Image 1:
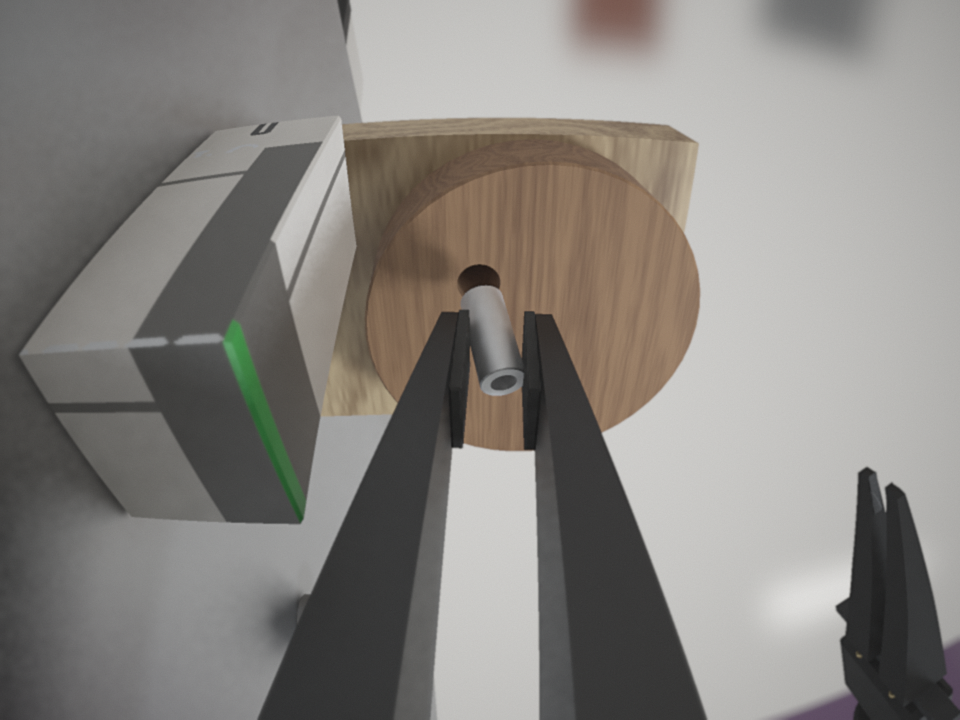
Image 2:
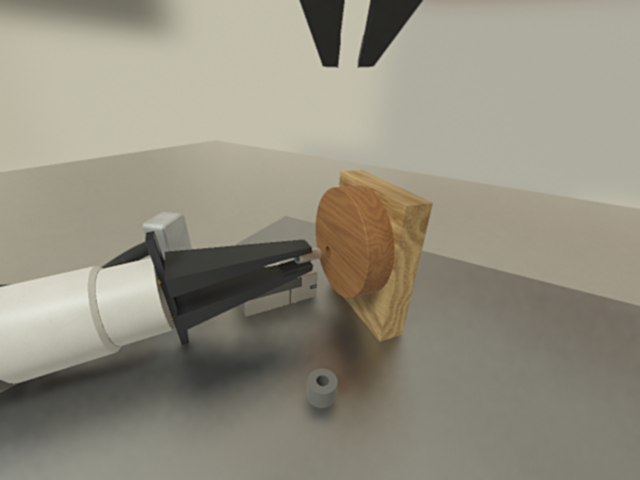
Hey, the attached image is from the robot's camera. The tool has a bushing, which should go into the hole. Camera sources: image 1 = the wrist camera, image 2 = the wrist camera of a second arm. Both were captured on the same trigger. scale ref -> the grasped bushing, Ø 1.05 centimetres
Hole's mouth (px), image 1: [478, 283]
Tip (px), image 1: [481, 300]
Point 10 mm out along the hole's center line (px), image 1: [481, 303]
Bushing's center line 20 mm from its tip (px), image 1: [499, 366]
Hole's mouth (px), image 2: [328, 252]
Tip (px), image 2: [317, 253]
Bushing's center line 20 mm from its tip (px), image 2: [301, 256]
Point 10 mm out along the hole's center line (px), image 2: [318, 253]
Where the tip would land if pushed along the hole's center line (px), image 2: [327, 251]
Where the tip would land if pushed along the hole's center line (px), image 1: [478, 280]

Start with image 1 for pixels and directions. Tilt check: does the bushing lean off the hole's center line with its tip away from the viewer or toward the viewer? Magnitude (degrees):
Toward, 18.0°

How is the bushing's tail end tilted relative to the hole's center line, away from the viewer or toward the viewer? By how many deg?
Away, 18.0°
